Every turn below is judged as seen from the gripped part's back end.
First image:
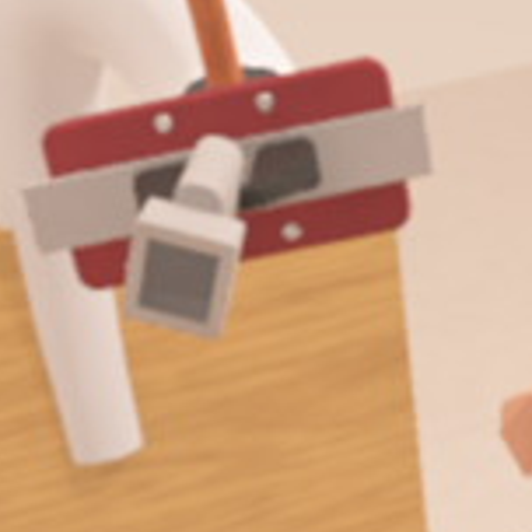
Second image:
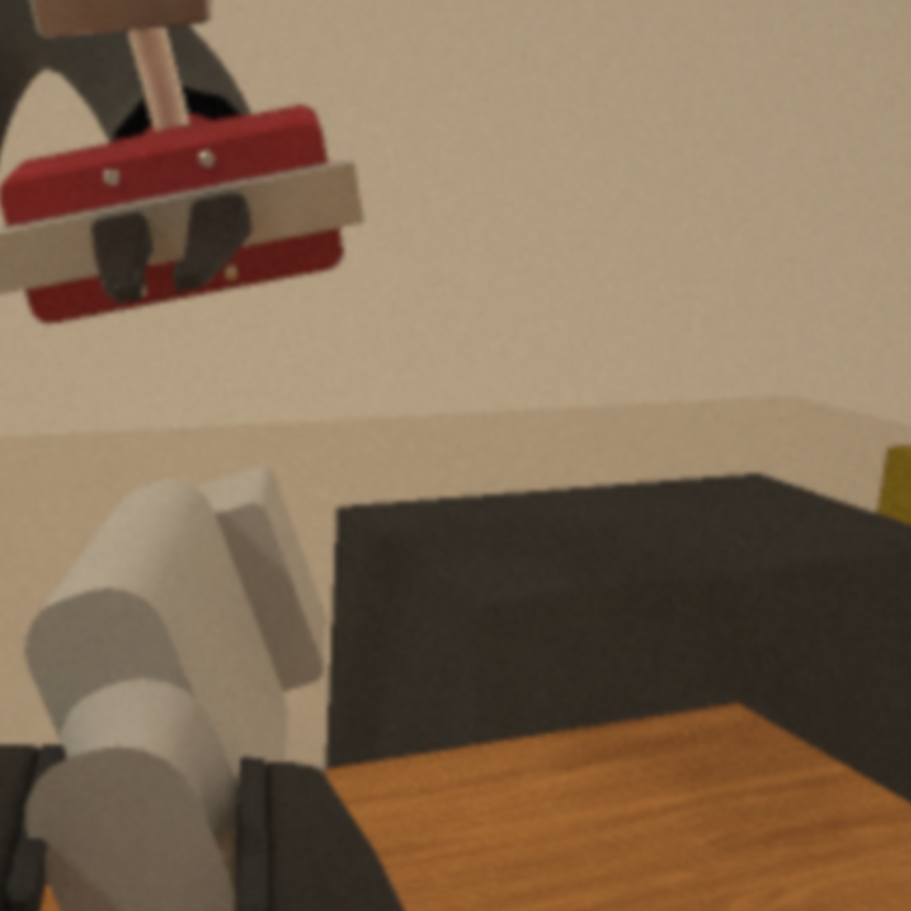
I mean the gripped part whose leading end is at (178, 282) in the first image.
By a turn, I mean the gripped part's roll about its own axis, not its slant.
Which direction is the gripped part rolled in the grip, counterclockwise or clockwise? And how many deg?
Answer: Counterclockwise, 25 degrees
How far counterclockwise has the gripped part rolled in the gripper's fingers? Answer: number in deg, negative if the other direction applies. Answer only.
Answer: 25
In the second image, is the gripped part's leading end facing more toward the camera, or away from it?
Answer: Away
